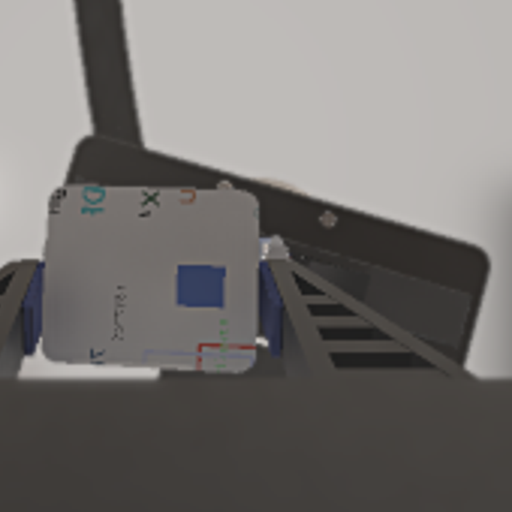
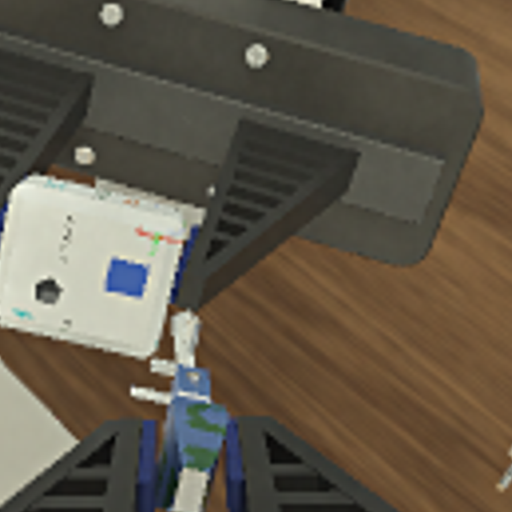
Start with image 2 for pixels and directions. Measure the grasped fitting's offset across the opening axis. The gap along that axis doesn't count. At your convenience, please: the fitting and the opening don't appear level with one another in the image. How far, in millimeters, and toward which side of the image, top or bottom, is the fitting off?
Toward the bottom, 5 mm
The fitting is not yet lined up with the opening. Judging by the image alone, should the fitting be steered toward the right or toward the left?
Toward the left
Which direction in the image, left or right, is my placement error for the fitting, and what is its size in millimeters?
Right, 23 mm
